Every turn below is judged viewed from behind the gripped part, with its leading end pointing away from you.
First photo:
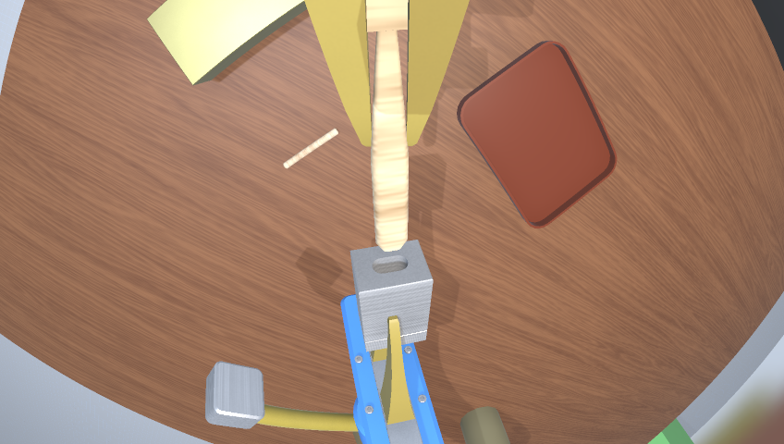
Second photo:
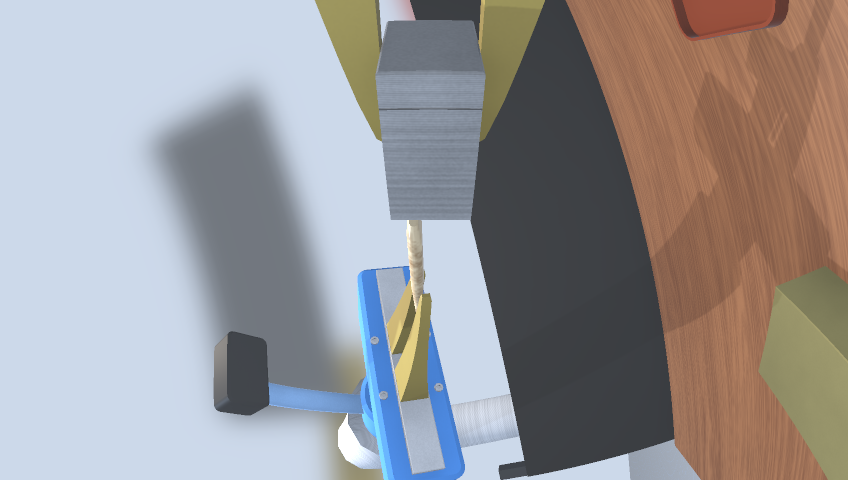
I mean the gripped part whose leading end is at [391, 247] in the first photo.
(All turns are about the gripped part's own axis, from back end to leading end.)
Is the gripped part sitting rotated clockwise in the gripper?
No

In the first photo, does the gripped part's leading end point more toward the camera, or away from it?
Away
